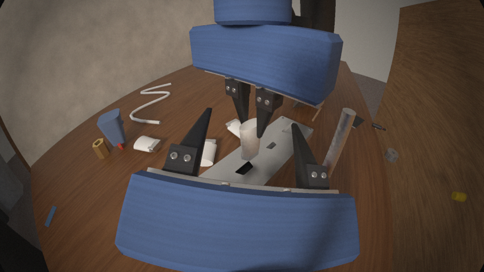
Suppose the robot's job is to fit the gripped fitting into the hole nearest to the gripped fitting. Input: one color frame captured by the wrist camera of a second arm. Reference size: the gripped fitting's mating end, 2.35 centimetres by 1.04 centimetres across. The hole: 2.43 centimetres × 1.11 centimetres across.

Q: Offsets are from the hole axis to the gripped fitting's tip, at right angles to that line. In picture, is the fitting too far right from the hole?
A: Yes
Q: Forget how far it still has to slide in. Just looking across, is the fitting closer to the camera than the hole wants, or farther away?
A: farther away
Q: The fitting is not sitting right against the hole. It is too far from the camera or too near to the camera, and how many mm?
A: Too far from the camera, by 8.5 mm.
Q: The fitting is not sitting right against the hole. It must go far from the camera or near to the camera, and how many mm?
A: Near to the camera, by 8.5 mm.
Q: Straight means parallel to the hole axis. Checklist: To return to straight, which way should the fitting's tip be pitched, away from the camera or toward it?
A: The tip should be pitched 4° away from the camera.
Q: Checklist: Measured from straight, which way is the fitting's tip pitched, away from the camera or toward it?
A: The tip is pitched 4° toward the camera.
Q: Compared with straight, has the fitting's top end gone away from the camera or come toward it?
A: Away
